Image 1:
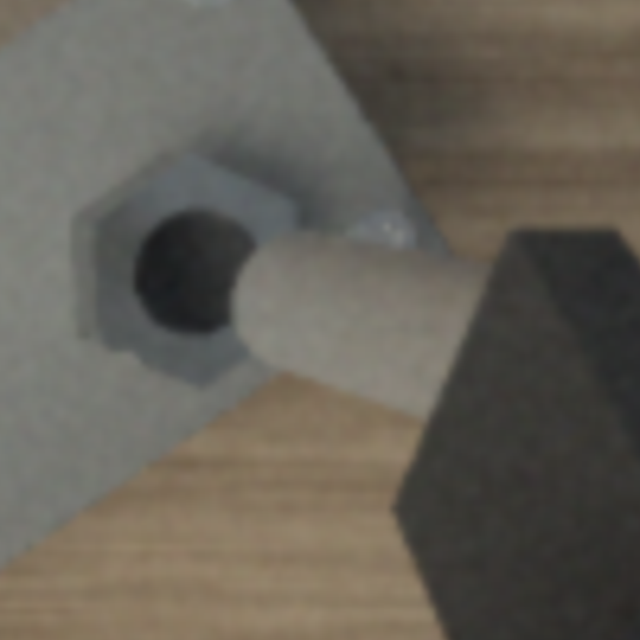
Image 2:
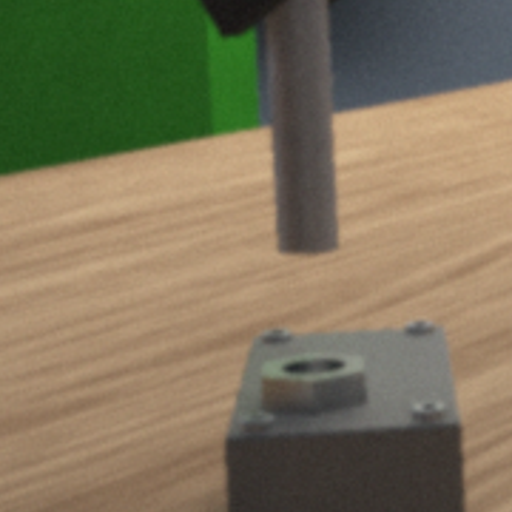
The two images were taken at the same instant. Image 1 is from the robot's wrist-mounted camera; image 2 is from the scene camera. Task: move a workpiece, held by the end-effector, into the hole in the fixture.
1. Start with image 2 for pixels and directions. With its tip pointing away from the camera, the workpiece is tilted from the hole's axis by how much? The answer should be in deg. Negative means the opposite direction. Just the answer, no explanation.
0
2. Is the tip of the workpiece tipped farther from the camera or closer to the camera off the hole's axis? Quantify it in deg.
0°
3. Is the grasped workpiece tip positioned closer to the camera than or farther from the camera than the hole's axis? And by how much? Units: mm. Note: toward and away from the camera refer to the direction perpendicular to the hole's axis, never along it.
0.0 mm
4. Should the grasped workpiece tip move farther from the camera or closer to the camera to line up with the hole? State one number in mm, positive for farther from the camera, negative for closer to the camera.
0.0
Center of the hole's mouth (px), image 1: (197, 272)
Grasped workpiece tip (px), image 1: (302, 300)
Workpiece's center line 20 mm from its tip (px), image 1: (426, 334)
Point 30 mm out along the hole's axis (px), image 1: (348, 313)
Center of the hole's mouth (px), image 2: (313, 366)
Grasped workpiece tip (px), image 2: (308, 249)
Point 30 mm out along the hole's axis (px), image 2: (305, 206)
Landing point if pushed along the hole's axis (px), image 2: (314, 366)
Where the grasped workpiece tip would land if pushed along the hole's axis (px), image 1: (196, 272)
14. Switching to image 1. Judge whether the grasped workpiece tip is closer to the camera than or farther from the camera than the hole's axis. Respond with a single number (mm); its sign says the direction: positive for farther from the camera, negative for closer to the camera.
-0.1
